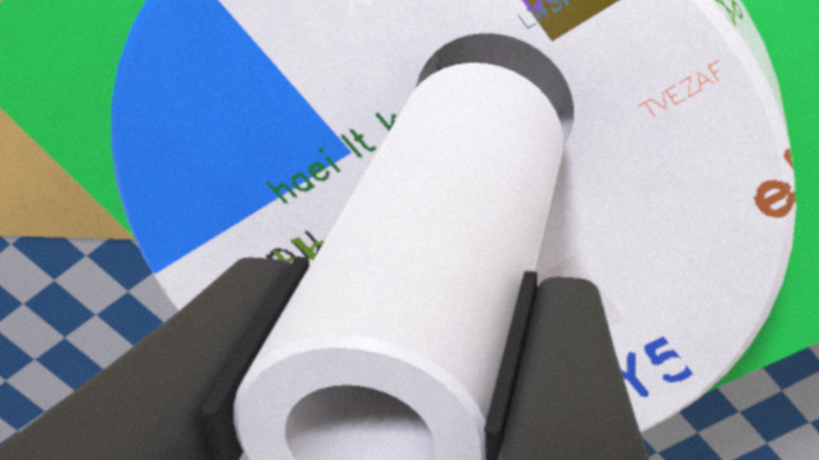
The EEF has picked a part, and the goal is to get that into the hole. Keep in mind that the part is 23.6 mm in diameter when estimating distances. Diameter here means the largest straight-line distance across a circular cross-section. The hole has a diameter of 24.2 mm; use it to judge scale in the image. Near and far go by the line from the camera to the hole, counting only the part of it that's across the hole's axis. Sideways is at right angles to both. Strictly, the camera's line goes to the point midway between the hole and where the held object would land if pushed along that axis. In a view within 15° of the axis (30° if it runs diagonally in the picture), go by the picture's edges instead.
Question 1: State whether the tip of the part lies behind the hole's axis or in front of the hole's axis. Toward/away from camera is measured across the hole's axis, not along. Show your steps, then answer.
Leading end at (482,138), hole at (494,108)
Gap along the axis ≈ 6.5 mm
Pushed straight in, it lands at (491,118)
Its miss has a component of 10.7 px away from the viewer
Scale that way ≈ 5.81 px/mm
Offset = 10.7 / 5.81 = 1.8 mm
=> Behind
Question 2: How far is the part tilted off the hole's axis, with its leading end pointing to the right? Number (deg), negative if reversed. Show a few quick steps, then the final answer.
Leading end at (482,138)
50 mm back along its center line: (391,365)
If it were straight, that would be at (382,365)
The difference has a component of 8.3 px to the right
At about 10.04 px/mm, that's 8.3 / 10.04 = 0.8 mm
Its tail end leans asin(0.8 / 50) = 1° that way, so its leading end points to the left
=> -1
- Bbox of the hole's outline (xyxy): [414, 33, 574, 177]
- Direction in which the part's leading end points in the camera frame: [0.04, -0.48, 0.88]
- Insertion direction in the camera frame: [0.06, -0.48, 0.88]
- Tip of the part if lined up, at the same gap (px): (485,127)
